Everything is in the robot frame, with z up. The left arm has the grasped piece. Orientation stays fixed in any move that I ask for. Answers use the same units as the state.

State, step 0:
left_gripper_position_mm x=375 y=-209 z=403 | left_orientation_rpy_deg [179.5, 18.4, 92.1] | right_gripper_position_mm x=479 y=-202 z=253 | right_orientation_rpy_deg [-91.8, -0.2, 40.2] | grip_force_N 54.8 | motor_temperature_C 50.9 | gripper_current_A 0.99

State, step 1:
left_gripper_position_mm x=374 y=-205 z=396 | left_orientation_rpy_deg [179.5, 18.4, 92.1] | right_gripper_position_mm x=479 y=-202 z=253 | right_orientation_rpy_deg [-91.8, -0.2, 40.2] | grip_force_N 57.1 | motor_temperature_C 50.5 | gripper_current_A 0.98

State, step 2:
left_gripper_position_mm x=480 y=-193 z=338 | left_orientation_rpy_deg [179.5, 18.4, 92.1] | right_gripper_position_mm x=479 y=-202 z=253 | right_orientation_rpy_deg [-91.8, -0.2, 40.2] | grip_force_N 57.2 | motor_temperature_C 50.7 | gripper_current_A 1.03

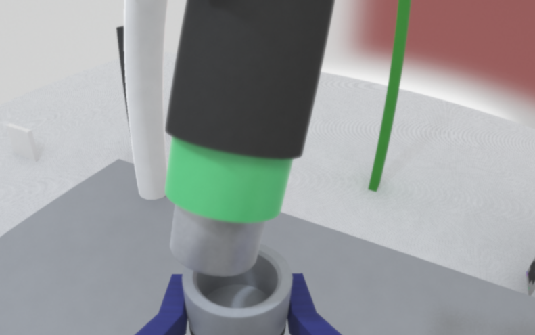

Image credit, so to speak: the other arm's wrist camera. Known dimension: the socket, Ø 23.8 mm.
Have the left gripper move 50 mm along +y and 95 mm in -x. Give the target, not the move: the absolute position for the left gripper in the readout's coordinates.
x=385 y=-143 z=338
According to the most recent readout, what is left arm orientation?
[179.5, 18.4, 92.1]
